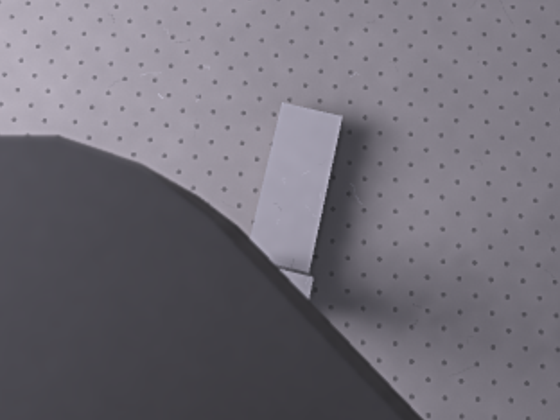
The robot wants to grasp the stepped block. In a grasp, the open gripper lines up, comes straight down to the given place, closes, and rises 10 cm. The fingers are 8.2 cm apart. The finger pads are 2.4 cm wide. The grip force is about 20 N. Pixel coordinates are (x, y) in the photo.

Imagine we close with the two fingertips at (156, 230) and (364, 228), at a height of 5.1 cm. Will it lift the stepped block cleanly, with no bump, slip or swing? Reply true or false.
false
